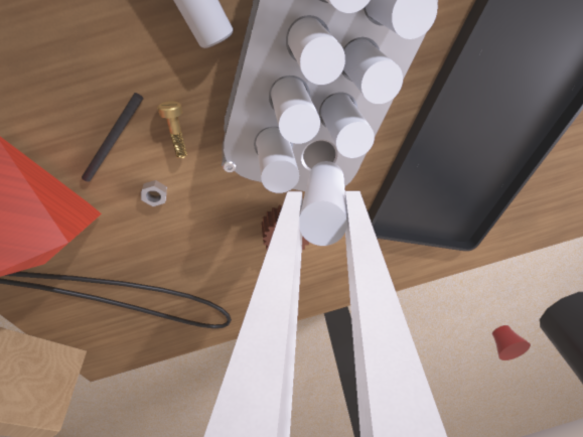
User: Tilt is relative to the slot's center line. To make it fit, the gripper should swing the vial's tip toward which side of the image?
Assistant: Left

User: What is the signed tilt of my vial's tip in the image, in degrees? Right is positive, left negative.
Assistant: 7°

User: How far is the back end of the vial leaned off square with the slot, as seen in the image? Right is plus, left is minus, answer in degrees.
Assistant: -7°

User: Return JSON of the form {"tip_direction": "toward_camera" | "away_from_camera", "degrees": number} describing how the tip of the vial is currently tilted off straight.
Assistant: {"tip_direction": "away_from_camera", "degrees": 20}

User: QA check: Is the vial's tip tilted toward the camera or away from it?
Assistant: The tip is tilted 20° away from the camera.

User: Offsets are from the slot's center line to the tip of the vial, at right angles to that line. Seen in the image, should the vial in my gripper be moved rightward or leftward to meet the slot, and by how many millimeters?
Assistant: Rightward, 1 mm

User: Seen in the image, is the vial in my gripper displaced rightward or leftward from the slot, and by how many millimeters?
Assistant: Leftward, 1 mm

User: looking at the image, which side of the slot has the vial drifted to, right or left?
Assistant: left
